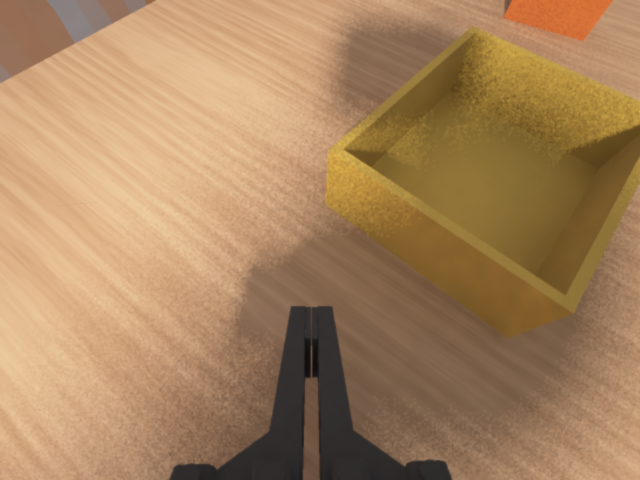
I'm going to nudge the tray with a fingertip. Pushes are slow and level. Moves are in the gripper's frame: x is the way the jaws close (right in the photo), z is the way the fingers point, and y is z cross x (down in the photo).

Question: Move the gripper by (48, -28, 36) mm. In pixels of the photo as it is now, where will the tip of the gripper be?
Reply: (427, 215)

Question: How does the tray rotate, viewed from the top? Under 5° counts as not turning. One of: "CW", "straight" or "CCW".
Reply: straight

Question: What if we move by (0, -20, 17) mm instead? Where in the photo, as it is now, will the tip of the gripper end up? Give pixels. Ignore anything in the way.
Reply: (311, 251)

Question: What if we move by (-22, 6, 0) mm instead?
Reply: (249, 340)

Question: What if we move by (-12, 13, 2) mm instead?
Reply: (279, 351)

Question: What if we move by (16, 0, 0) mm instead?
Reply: (357, 324)

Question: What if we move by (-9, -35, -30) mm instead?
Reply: (271, 284)

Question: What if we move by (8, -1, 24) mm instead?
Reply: (331, 284)
